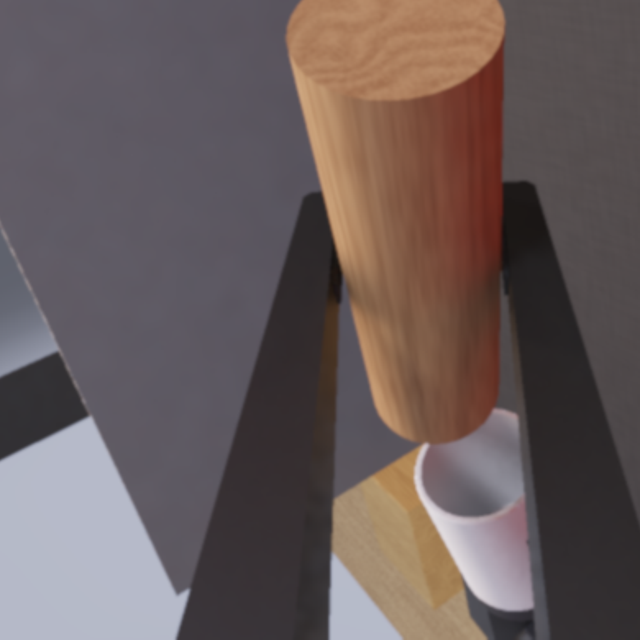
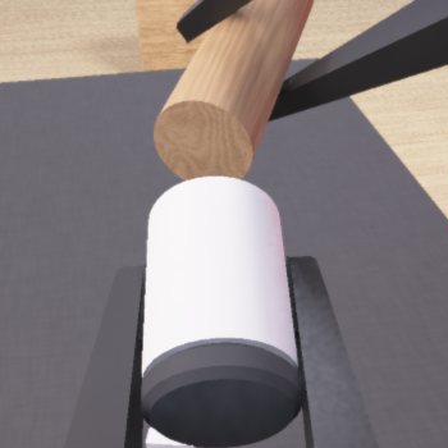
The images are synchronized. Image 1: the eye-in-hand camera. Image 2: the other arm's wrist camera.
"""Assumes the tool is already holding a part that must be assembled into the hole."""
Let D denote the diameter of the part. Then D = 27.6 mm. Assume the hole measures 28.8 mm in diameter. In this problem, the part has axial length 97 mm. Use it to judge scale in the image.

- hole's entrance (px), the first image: [478, 462]
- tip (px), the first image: [436, 385]
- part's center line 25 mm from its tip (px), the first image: [429, 324]
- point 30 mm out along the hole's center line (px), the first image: [443, 384]
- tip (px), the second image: [202, 146]
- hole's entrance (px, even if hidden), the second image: [214, 225]
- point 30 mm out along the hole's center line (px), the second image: [211, 145]
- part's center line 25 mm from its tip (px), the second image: [226, 97]
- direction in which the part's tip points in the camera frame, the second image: [-0.23, 0.73, -0.64]
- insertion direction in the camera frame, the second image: [0.07, 0.79, -0.61]
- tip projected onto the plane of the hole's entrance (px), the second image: [204, 223]
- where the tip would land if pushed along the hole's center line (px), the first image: [469, 458]
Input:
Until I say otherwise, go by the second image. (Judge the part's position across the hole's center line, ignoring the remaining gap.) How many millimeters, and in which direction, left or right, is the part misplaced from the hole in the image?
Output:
2.5 mm, left
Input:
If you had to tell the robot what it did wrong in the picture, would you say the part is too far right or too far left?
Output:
I'd say it's too far left.
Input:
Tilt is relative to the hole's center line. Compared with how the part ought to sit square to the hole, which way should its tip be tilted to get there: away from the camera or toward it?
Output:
Away from the camera
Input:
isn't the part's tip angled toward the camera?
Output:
yes
